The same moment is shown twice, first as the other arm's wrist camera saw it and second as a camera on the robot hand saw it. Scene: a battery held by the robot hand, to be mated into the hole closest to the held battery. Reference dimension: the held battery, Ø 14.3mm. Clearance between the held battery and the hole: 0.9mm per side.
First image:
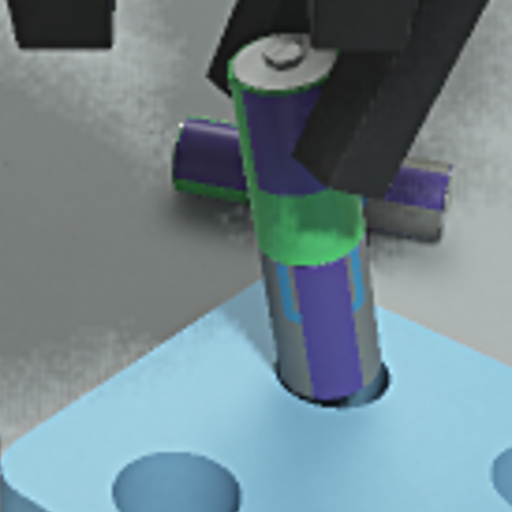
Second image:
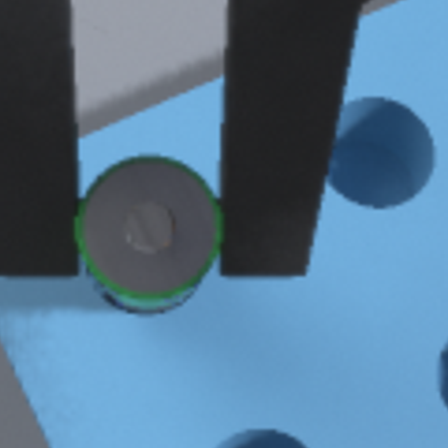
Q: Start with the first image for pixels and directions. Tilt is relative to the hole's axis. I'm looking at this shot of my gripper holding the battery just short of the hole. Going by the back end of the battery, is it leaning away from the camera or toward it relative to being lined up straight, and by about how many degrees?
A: Toward the camera, 8°
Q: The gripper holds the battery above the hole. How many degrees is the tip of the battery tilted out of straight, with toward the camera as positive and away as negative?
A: -8°
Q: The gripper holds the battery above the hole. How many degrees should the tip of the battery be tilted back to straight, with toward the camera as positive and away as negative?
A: +8°
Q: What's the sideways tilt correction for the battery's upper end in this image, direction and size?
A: Right, 11°
